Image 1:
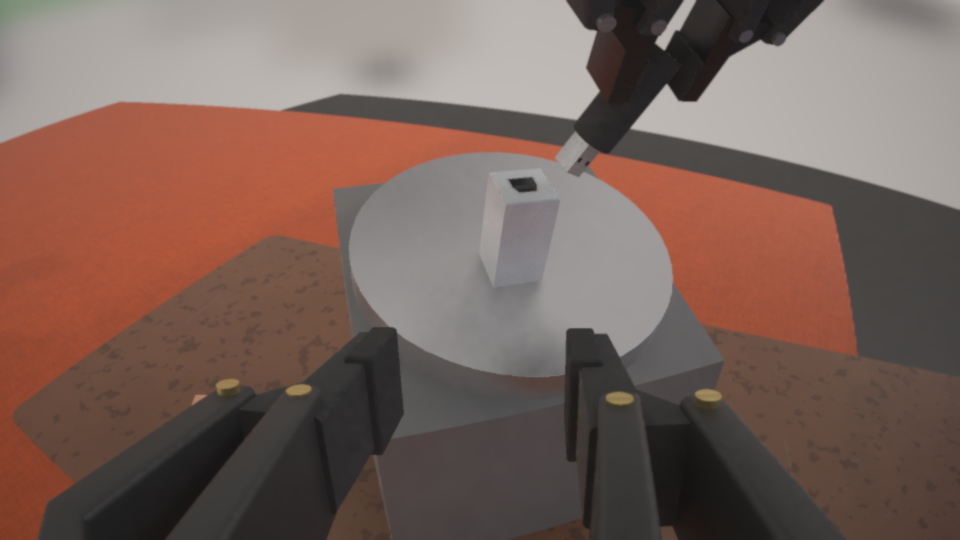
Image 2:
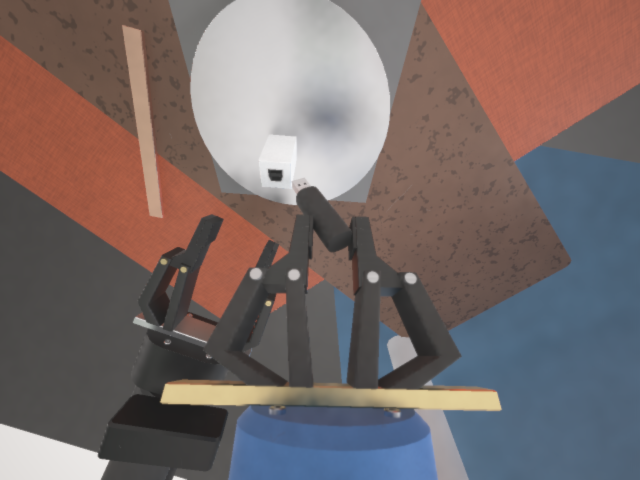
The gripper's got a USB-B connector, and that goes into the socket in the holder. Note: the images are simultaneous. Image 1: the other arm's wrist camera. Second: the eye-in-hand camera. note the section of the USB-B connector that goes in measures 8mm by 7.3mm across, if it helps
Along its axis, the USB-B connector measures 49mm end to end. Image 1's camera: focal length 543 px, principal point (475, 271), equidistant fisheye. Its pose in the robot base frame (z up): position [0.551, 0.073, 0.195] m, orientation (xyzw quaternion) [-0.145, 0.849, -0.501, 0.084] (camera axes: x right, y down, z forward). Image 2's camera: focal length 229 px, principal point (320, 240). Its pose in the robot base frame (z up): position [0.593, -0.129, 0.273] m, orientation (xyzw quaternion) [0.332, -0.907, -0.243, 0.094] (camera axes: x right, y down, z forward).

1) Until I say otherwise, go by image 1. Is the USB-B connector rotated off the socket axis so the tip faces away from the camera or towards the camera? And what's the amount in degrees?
towards, 12 degrees
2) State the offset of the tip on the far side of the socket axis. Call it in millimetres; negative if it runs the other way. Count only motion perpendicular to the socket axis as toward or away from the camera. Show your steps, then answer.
Image 1: tip at (567, 168), socket at (524, 184)
Image 2: tip at (298, 184), socket at (275, 175)
Let g be the gap along the axis, d the offset away from image 1's camera, and s the offset to the right in image 1
s ≈ 12.7 mm
In image 1 it looks 7.7 mm out along the axis: 0.82 g + 0.56 d - 0.02 s = 7.7
In image 2 it looks 0.6 mm out along the axis: 0.54 g - 0.83 d + 0.16 s = 0.6
Solving: g = 5.9 mm, d = 5.6 mm
Answer: 5.6
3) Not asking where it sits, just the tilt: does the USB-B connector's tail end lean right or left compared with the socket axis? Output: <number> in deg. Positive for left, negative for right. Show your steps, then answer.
Tip at (567, 168)
30 mm back along its center line: (625, 96)
If it were straight, that would be at (585, 84)
The difference has a component of 43.6 px right
At about 3.35 px/mm, that's 43.6 / 3.35 = 13.0 mm
Its tail end leans asin(13.0 / 30) = 26° that way, so its tip points left
Answer: -26
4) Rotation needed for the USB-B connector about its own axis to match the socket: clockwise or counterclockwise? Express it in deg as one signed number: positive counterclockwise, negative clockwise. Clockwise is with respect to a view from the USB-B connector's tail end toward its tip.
-3
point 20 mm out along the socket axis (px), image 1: (533, 130)
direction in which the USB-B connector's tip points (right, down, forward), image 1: [-0.54, 0.67, 0.51]
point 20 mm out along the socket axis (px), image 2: (270, 195)
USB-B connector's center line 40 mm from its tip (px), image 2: (331, 229)
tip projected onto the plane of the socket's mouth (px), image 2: (298, 178)
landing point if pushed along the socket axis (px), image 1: (564, 183)
